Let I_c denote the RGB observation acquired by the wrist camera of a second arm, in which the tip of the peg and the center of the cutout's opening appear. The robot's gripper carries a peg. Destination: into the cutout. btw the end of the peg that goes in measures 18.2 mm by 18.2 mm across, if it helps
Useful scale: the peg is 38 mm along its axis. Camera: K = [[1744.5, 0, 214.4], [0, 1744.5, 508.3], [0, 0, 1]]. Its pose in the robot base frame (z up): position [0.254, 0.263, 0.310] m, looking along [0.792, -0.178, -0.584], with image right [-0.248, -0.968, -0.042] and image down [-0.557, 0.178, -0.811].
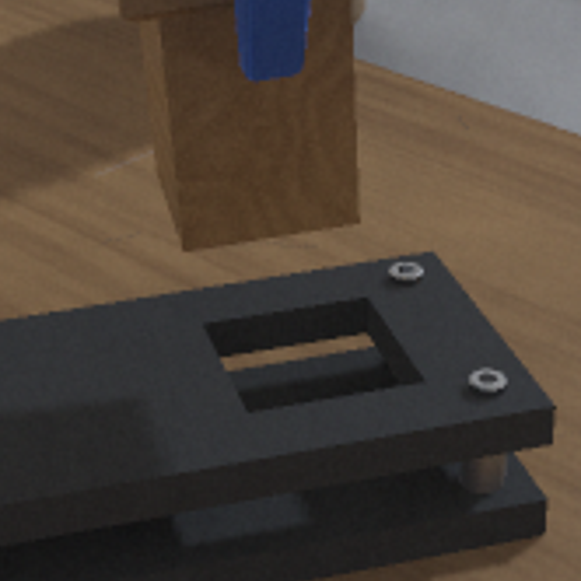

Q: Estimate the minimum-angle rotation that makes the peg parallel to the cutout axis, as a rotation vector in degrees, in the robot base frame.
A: [3, 2, 0]
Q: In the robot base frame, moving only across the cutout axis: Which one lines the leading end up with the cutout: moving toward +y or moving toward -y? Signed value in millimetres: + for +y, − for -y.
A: -5
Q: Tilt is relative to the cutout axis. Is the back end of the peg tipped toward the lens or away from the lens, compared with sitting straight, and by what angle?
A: Toward the lens, 2°
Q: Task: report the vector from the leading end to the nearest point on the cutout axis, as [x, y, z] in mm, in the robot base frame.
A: [-1.8, -5.4, 0.0]
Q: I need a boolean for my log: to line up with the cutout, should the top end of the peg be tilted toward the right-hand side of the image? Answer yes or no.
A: yes
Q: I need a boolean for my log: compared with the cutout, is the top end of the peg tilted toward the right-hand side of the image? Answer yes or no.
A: no
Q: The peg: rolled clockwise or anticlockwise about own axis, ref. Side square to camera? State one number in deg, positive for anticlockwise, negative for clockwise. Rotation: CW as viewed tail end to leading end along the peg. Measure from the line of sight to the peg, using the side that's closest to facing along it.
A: +9
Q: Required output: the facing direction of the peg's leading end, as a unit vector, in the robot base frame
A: [0.03, -0.05, -1.00]
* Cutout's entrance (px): (310, 352)
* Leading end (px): (254, 197)
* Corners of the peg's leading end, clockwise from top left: (156, 172), (319, 146), (359, 223), (183, 252)
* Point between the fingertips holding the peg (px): (241, 14)
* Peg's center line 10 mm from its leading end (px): (247, 109)
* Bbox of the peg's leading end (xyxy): [156, 146, 359, 252]
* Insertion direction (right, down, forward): [0.04, 0.81, 0.58]
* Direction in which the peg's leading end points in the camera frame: [0.08, 0.78, 0.61]
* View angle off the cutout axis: 59 deg
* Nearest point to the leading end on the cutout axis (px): (308, 196)
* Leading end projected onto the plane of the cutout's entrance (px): (259, 352)
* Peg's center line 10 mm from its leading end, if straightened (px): (251, 107)
